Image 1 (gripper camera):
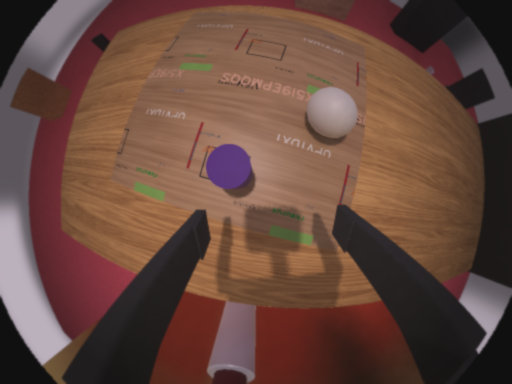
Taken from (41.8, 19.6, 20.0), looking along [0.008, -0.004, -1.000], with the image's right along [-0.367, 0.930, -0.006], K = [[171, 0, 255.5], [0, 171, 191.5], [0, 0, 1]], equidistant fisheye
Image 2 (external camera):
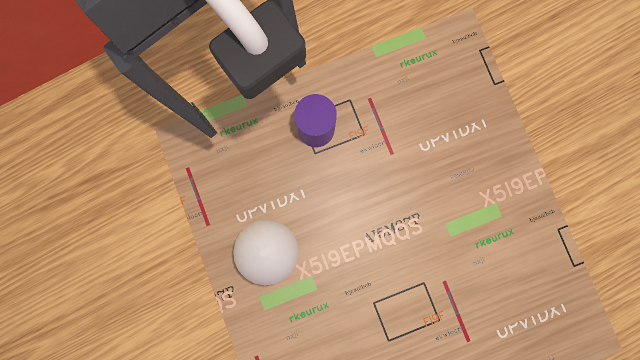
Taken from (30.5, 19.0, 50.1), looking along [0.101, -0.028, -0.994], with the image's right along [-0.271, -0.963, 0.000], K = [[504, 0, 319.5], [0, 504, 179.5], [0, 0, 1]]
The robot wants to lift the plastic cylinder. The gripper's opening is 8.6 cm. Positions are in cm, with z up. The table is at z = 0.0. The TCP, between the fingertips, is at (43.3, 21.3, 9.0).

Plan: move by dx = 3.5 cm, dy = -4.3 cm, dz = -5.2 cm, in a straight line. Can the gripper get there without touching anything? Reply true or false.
true
